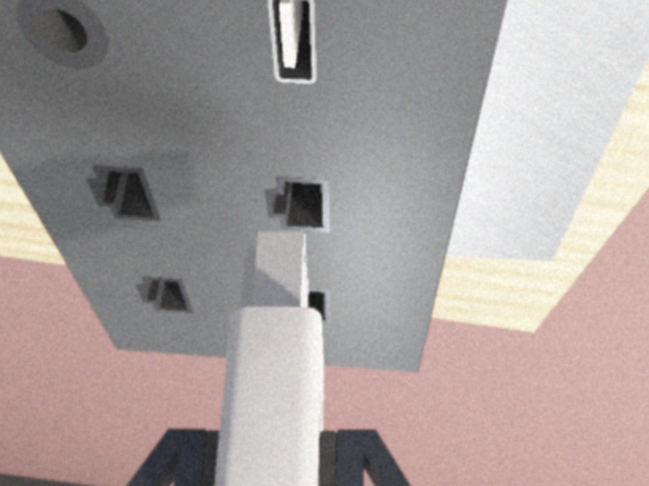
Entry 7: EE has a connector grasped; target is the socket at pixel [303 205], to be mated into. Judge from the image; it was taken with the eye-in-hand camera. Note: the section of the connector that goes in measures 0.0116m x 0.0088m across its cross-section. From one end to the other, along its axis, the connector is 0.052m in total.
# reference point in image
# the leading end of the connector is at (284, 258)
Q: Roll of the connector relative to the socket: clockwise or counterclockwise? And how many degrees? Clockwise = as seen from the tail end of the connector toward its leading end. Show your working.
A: Across its leading end, its midline runs from (254, 258) to (313, 257)
Matched to the socket, that would run from (254, 258) to (313, 258)
So it's rolled about 1° counterclockwise
=> Counterclockwise, 1 degree
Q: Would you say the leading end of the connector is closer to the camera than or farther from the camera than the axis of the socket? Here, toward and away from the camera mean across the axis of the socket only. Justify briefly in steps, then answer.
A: Leading end at (284, 258), socket at (303, 205)
Gap along the axis ≈ 21.4 mm
Pushed straight in, it lands at (299, 144)
Its miss has a component of 59.2 px closer to the camera
Scale that way ≈ 4.12 px/mm
Offset = 59.2 / 4.12 = 14.4 mm
=> Closer
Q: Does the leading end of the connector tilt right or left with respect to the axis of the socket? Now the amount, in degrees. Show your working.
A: Leading end at (284, 258)
30 mm back along its center line: (274, 437)
If it were straight, that would be at (258, 444)
The difference has a component of 14.6 px right
At about 7.48 px/mm, that's 14.6 / 7.48 = 2.0 mm
Its tail end leans asin(2.0 / 30) = 4° that way, so its leading end points left
=> Left, 4 degrees
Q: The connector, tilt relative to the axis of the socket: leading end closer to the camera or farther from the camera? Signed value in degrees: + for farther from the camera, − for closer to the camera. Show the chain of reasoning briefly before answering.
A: If it were straight, the connector would be seen about 55° from end-on
It's seen about 50° from end-on
Its tail end leans 55 - 50 = 5° closer to the camera, so its leading end points farther from the camera
=> 5
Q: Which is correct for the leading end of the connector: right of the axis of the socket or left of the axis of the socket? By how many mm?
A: Left, 2.0 mm
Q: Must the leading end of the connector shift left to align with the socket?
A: No
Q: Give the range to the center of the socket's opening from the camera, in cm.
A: 13.6 cm
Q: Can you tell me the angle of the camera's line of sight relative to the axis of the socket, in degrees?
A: 51 degrees
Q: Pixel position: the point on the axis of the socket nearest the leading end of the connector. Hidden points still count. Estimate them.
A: (290, 309)
